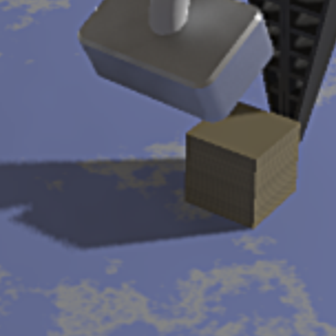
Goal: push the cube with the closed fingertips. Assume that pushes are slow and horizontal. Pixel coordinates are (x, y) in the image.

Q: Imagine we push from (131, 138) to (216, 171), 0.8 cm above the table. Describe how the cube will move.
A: It slides along with almost no turn.
